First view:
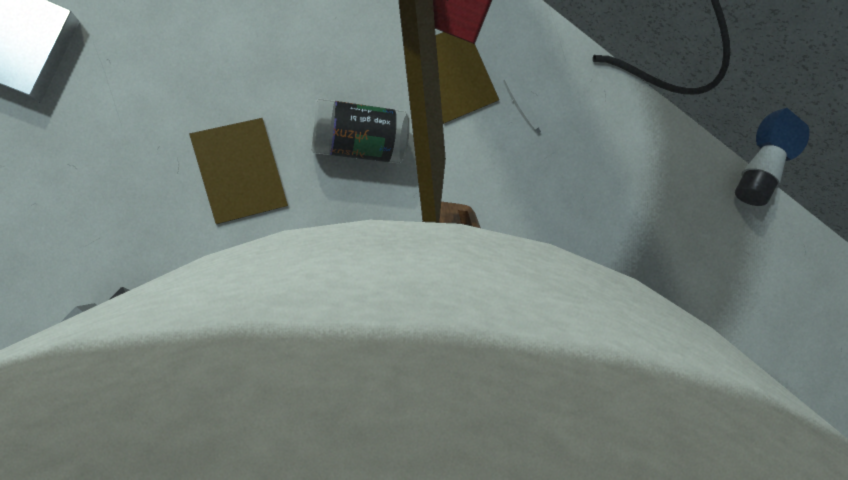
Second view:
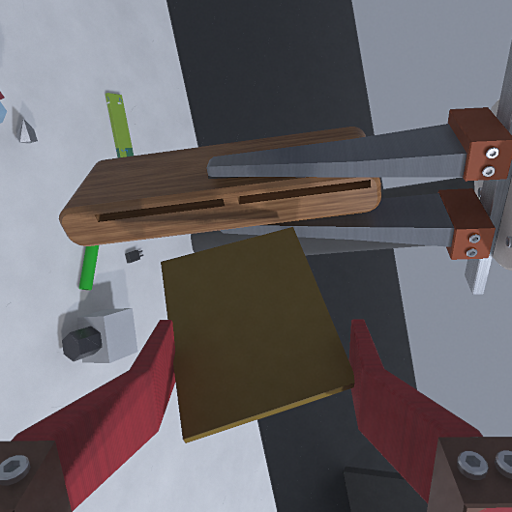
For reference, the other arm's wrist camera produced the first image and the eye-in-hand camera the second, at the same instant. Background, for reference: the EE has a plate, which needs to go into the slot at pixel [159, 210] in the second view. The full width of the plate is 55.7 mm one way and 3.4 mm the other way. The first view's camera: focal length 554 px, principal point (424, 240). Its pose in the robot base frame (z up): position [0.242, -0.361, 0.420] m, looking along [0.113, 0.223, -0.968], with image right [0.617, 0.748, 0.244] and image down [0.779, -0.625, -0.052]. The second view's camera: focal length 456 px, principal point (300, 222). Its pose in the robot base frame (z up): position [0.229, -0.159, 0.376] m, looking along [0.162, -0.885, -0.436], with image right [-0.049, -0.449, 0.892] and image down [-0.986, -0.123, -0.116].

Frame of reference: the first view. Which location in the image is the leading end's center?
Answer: (436, 192)
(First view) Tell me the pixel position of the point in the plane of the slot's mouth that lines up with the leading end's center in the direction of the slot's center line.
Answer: (430, 241)
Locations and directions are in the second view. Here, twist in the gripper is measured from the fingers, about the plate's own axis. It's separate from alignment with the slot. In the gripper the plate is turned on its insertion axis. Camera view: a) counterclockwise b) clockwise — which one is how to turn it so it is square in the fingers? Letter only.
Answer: b
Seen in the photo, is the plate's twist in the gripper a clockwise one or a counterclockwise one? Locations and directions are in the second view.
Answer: It's a counterclockwise twist.
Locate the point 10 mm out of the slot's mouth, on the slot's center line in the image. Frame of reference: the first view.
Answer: (470, 197)
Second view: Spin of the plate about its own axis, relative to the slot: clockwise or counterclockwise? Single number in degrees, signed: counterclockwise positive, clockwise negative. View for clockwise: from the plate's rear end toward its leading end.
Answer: -3
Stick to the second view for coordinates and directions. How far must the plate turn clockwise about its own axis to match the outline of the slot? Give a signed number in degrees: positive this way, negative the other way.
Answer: -3
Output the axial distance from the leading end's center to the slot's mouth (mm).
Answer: 14.5 mm
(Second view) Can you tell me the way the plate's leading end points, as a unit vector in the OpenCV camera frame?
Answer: [-0.30, -0.68, 0.67]
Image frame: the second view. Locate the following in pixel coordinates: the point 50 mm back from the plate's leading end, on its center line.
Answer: (257, 351)
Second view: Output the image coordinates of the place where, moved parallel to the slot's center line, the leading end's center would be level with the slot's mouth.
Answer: (232, 225)
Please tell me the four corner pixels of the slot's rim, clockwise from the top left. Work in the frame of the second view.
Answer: (94, 214), (222, 198), (225, 206), (97, 222)
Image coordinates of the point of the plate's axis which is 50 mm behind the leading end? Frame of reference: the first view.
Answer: (419, 7)
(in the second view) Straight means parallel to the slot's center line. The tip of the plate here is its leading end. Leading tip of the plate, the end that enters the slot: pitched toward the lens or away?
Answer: Toward the lens
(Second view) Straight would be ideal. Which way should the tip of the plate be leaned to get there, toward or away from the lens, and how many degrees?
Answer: Away from the lens, 4°
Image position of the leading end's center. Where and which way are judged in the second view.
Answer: (229, 246)
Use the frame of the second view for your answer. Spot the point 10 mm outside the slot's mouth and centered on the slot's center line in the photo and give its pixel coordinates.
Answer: (153, 224)
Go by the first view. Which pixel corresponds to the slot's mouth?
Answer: (466, 225)
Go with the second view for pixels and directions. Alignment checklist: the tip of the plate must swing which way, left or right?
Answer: right
